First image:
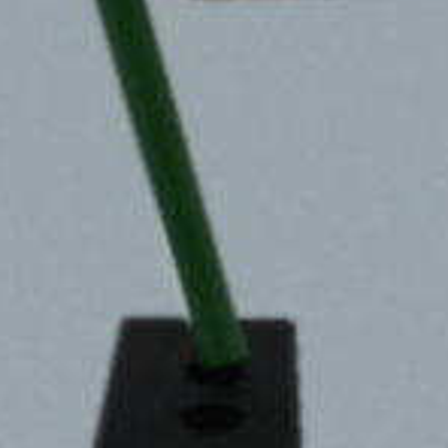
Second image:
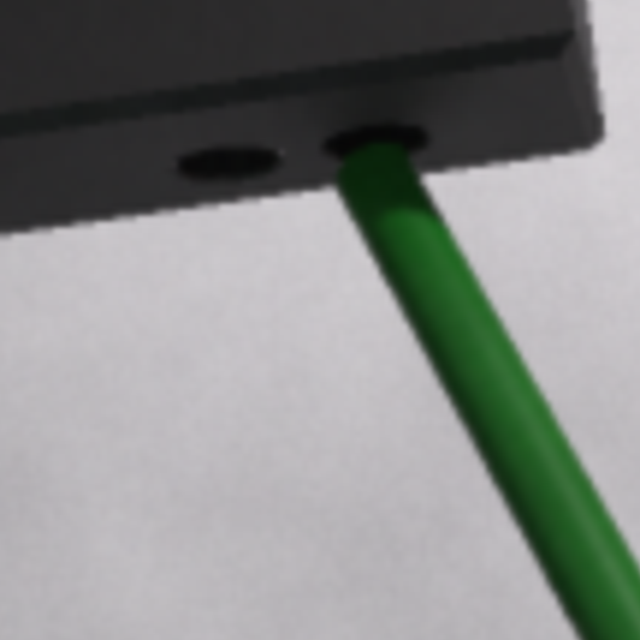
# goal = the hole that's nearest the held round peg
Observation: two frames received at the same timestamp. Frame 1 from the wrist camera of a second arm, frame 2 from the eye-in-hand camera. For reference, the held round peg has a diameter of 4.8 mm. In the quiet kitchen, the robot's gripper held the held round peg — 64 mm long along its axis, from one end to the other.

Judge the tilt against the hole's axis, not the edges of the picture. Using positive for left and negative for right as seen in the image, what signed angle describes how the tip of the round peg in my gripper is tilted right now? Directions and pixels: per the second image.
18°

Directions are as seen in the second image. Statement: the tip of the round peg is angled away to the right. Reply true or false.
false

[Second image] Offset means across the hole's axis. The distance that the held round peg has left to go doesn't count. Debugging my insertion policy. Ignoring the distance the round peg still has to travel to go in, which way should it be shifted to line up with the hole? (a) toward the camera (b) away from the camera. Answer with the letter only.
a

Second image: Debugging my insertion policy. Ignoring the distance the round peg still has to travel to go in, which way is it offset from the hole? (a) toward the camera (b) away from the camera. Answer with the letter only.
b

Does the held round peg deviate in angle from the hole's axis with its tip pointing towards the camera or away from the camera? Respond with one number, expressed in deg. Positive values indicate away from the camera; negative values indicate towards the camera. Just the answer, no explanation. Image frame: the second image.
21

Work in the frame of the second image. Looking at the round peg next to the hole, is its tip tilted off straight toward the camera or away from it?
Its tip is tilted off away from the camera.
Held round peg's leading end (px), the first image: (225,364)
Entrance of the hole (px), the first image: (215,370)
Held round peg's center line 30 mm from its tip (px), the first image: (139,65)
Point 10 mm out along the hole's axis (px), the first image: (216,277)
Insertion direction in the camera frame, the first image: [0.03, 0.90, 0.44]
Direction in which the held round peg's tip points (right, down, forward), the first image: [0.28, 0.96, 0.05]
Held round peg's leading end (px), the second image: (369,167)
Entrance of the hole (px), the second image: (376,143)
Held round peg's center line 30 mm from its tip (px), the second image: (591,571)
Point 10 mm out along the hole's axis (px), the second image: (395,309)
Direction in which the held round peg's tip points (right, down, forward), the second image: [-0.46, -0.76, 0.46]
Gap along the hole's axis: 1.1 mm
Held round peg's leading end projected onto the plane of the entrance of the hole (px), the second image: (367,150)
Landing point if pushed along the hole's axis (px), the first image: (225,374)
